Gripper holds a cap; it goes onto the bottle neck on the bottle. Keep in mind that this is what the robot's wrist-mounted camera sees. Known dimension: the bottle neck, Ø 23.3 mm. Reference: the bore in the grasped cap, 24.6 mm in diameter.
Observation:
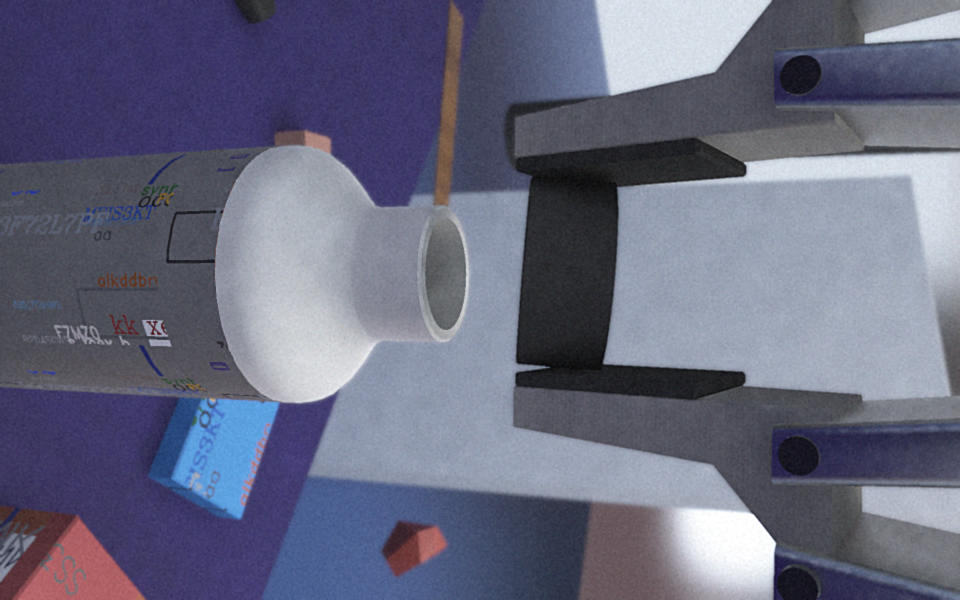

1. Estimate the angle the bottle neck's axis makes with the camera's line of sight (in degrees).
69°
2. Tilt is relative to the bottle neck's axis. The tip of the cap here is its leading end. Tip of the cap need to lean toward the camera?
No
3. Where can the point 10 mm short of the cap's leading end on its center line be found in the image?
(587, 275)
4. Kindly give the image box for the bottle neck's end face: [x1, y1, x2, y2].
[421, 208, 469, 339]
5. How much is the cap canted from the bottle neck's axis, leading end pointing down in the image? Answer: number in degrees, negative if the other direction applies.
-5
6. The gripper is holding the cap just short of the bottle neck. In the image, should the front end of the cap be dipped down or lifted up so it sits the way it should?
down
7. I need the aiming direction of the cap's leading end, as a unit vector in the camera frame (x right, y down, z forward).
[-0.99, -0.08, 0.07]
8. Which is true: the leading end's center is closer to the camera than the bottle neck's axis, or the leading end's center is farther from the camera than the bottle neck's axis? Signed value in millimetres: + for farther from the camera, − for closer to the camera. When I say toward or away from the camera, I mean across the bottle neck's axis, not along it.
-6
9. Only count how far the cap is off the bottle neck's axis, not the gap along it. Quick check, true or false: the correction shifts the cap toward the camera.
False
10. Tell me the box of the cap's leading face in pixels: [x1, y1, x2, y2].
[515, 176, 530, 363]
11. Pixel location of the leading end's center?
(523, 270)
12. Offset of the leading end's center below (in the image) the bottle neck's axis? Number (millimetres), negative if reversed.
0
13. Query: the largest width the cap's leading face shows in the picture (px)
188 px
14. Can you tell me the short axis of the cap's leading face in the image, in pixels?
4 px
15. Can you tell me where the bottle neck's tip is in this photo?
(447, 273)
